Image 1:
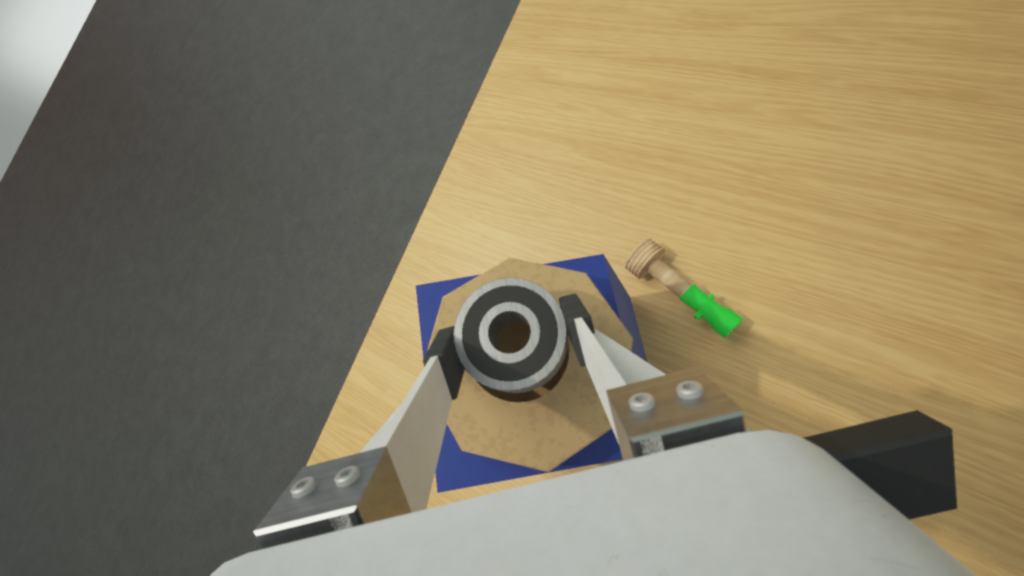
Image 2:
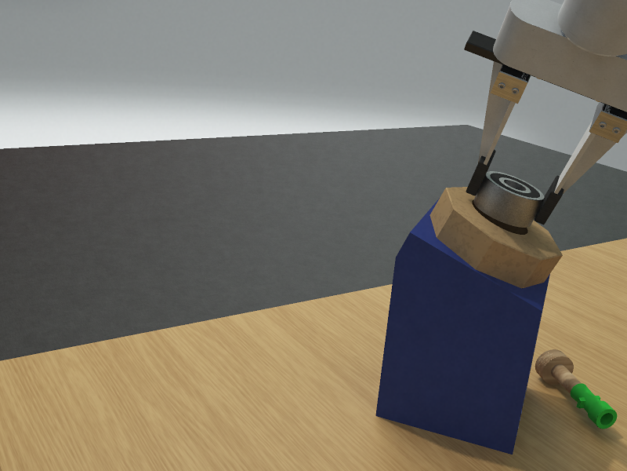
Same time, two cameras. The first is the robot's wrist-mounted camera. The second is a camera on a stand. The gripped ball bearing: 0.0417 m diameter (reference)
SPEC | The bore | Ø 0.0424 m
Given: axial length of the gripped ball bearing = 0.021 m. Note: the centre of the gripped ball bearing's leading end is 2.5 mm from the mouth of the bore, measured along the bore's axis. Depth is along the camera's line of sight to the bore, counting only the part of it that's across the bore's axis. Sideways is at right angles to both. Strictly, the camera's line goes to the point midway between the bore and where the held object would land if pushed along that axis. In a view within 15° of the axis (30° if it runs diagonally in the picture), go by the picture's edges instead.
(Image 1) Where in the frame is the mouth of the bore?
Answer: (517, 349)

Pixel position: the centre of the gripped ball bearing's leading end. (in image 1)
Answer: (516, 340)

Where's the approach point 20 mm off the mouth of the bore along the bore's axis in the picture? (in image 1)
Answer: (517, 340)

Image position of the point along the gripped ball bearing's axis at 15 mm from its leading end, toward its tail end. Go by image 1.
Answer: (511, 334)

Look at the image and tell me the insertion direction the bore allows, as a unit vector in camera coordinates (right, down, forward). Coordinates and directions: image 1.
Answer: [0.02, 0.30, 0.95]

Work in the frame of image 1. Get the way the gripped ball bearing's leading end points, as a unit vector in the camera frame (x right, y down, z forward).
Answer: [0.13, 0.27, 0.95]

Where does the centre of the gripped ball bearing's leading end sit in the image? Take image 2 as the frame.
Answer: (502, 212)

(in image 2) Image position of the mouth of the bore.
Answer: (499, 216)

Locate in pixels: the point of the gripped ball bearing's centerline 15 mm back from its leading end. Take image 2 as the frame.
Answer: (511, 192)

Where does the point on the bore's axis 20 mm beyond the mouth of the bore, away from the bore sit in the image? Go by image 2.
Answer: (515, 191)

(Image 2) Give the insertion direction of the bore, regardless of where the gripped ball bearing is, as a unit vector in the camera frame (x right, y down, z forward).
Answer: [-0.41, 0.81, 0.43]

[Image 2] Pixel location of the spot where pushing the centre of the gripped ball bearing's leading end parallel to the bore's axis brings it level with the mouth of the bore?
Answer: (500, 215)

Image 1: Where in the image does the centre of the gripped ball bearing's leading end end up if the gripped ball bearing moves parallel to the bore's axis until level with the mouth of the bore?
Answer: (516, 341)

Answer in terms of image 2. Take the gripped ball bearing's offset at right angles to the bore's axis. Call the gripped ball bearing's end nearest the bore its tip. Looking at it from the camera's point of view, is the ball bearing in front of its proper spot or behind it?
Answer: behind

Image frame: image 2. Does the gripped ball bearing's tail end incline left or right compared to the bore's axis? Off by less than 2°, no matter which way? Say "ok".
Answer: left

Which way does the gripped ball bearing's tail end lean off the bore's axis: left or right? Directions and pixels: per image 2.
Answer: left

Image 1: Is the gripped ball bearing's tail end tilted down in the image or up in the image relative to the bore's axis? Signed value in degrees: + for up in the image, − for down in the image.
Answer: -2

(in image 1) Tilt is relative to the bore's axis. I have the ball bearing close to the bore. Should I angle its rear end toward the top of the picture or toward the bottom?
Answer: Top

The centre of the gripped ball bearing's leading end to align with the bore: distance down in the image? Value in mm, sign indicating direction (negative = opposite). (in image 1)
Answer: 3
